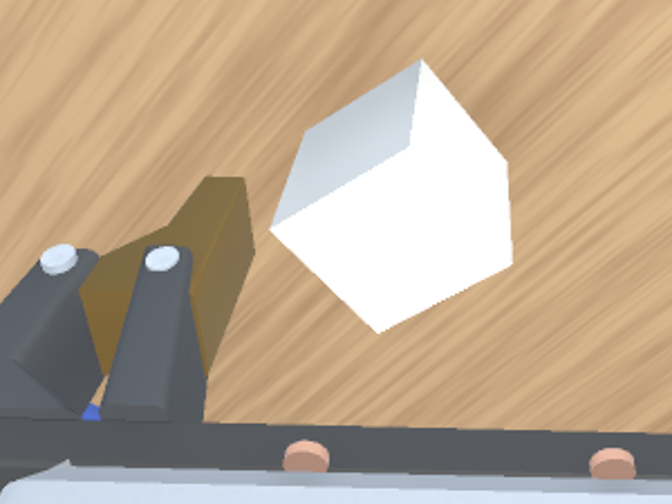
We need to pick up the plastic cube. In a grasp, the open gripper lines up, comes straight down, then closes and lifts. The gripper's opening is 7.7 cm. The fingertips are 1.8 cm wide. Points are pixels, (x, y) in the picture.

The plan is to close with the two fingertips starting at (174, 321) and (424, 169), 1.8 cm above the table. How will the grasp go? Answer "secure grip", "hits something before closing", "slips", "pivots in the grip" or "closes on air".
hits something before closing
